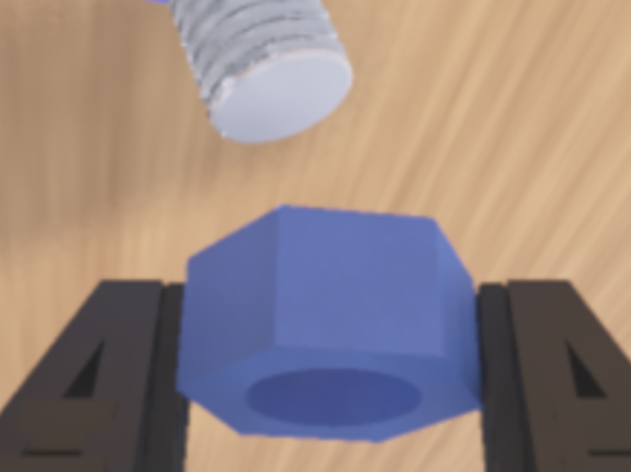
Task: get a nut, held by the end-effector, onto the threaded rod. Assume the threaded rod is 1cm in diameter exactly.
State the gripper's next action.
Tilt the nut's rear end 21° right and 5° away from the camera, pivoting on its leading end. Move the nut 1 mm right and 5 mm towards the camera. Then push it straight on.
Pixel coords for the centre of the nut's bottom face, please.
[333, 265]
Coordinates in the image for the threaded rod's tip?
[284, 101]
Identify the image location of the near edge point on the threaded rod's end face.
[270, 65]
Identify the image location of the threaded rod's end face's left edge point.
[215, 130]
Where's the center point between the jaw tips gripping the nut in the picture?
[334, 298]
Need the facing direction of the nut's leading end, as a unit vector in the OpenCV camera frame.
[0.00, -0.80, 0.60]
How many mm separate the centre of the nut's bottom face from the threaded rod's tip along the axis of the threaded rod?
10 mm
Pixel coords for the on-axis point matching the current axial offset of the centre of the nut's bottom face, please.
[338, 229]
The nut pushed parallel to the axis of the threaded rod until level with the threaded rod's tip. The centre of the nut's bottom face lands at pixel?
[282, 142]
